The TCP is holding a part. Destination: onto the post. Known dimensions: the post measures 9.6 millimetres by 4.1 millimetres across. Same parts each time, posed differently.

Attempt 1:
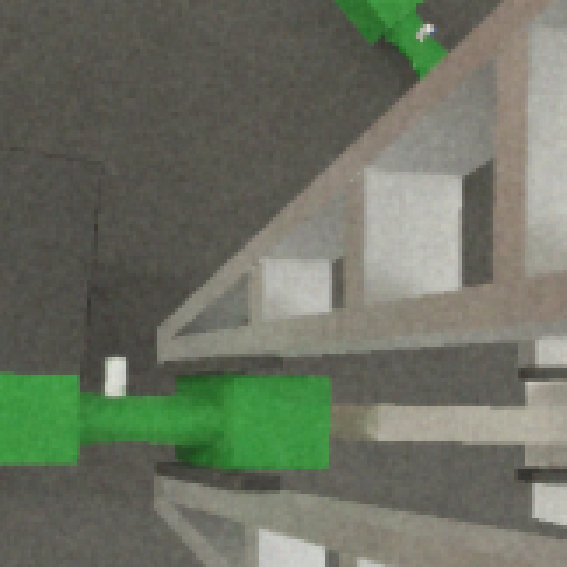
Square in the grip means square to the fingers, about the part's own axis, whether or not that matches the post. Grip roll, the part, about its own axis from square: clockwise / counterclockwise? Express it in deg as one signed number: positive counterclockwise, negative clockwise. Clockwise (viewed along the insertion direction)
0
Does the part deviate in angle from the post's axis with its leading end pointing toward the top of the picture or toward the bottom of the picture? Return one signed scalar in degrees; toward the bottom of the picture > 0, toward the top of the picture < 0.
0
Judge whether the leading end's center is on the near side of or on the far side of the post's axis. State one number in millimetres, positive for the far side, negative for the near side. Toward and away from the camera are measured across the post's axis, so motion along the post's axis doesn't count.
0.0
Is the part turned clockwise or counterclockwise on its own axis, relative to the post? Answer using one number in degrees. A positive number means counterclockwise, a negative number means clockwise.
0
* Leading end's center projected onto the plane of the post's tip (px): [346, 421]
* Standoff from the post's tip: 6.8 mm

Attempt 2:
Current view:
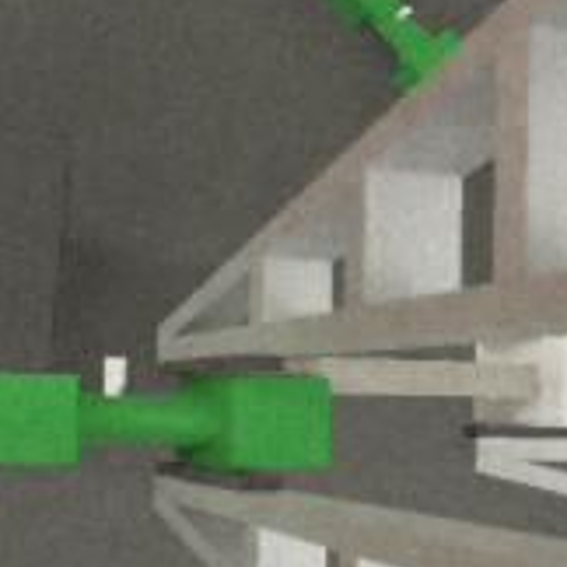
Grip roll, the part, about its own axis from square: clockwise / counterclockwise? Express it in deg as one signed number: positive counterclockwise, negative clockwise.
0
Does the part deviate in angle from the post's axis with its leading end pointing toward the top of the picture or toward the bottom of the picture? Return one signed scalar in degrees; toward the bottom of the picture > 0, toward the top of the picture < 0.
0
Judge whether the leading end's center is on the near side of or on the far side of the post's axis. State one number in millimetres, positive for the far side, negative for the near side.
-4.1
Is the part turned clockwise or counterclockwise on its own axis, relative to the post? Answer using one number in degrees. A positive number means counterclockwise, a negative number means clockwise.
0
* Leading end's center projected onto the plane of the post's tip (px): [307, 421]
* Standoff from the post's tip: 1.7 mm

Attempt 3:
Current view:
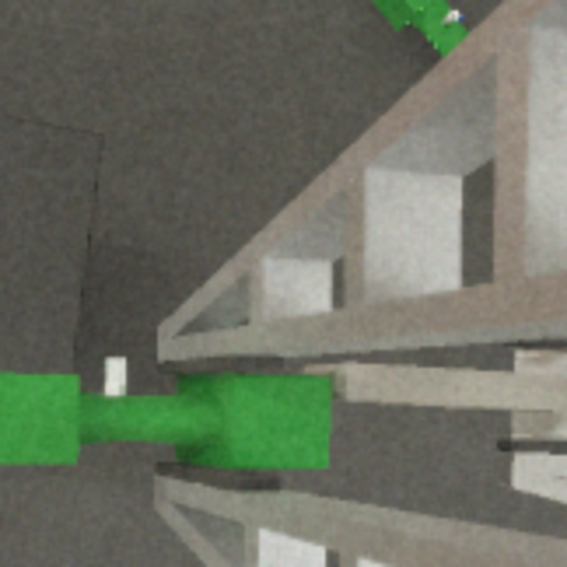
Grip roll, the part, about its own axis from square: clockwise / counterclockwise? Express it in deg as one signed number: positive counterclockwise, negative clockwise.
0
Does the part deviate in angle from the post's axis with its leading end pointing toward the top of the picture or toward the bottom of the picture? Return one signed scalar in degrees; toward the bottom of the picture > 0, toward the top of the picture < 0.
-2
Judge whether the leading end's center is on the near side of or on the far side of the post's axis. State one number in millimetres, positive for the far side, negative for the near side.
1.2
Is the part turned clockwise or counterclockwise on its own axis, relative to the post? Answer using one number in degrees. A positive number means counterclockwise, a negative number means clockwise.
0
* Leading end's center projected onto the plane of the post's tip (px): [309, 421]
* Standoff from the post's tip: 1.9 mm

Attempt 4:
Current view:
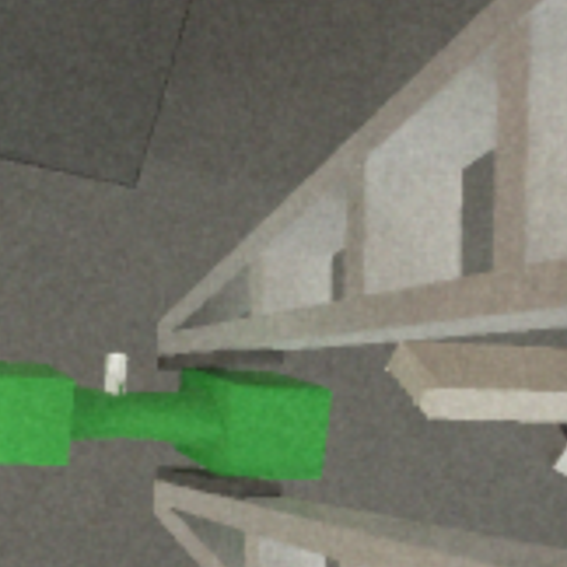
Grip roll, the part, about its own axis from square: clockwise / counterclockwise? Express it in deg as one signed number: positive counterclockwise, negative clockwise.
-9
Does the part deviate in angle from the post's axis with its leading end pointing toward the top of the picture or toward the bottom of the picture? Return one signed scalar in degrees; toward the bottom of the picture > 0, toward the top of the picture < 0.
1
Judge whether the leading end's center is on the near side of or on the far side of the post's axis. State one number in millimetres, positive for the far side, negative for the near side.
4.6
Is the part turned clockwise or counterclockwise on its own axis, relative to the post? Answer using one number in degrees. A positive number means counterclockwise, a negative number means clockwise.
27
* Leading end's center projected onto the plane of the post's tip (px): [380, 424]
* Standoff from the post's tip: 11.1 mm

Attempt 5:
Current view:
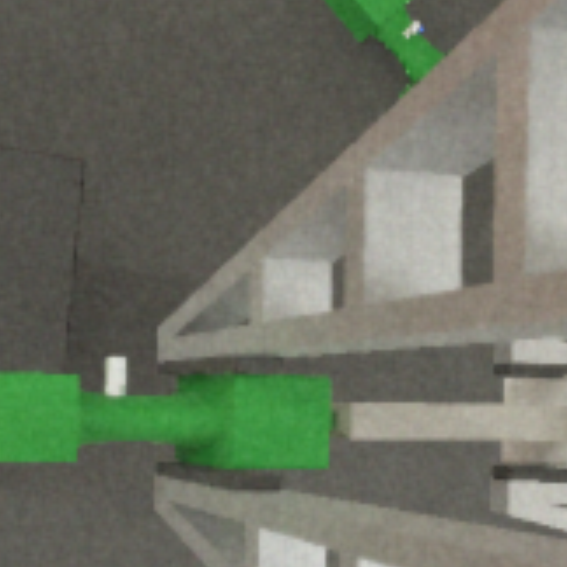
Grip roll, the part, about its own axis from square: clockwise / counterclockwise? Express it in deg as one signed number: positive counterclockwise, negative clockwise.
0
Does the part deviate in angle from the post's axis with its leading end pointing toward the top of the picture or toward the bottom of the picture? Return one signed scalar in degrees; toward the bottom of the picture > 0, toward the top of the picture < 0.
0
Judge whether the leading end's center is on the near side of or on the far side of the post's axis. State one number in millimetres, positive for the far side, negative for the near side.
-0.2
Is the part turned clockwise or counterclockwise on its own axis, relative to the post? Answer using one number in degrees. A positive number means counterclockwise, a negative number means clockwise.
0
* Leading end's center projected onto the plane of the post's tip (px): [320, 421]
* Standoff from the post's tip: 3.4 mm

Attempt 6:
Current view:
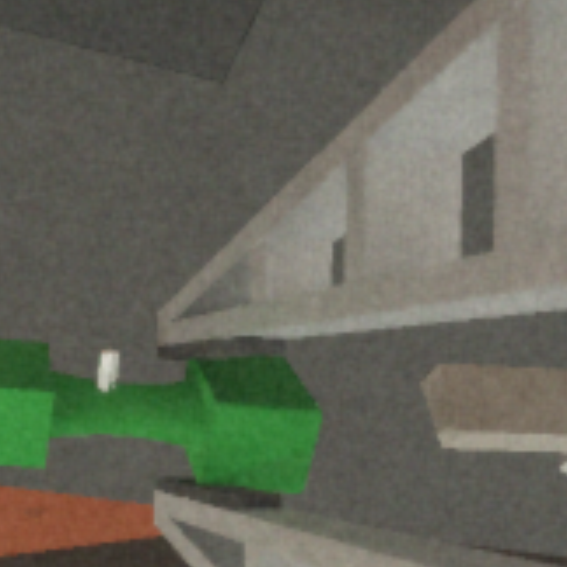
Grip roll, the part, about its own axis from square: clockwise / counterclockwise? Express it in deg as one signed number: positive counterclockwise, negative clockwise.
-25
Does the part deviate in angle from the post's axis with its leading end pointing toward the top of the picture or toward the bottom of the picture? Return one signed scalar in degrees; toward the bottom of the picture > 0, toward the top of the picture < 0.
2
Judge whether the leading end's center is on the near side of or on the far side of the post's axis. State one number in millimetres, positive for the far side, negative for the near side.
-4.2
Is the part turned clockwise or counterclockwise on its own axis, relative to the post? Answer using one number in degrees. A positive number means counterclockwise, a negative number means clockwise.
33
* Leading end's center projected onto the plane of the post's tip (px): [453, 428]
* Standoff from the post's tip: 20.0 mm

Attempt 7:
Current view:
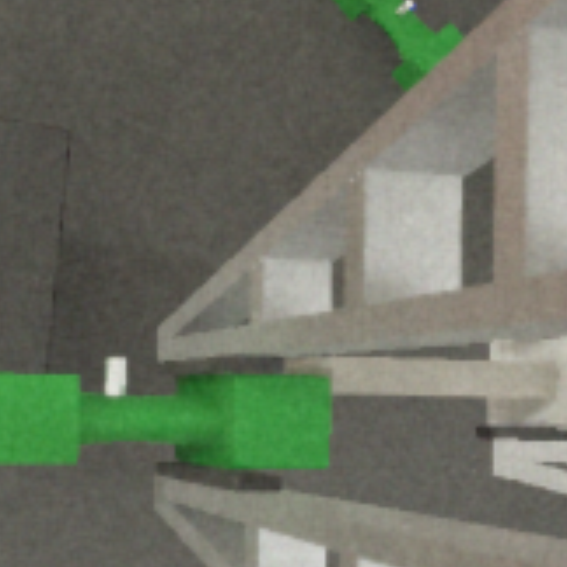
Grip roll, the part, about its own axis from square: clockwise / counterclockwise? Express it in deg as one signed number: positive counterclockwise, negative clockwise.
0
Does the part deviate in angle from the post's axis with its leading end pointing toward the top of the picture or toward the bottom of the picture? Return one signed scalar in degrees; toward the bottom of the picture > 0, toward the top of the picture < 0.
0
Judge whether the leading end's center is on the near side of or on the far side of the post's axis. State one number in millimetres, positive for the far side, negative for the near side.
0.4
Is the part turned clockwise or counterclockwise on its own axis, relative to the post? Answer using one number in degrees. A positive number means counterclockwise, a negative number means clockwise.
0
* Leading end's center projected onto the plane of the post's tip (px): [298, 421]
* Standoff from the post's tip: 0.5 mm

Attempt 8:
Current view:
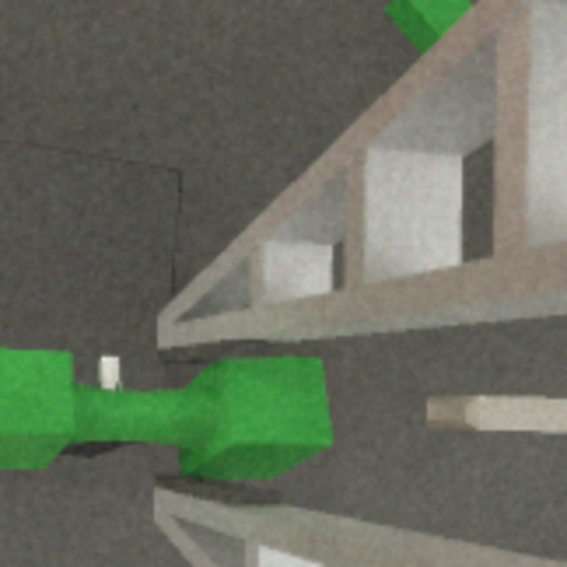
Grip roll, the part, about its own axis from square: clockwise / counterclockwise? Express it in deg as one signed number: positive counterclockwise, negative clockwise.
19
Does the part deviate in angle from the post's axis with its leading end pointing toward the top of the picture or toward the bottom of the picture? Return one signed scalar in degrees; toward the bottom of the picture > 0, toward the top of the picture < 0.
1
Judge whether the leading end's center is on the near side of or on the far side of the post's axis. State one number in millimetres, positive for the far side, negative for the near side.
-4.6
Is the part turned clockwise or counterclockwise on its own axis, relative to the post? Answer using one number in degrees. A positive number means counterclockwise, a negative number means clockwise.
19
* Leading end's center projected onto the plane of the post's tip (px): [470, 425]
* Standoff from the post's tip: 23.3 mm
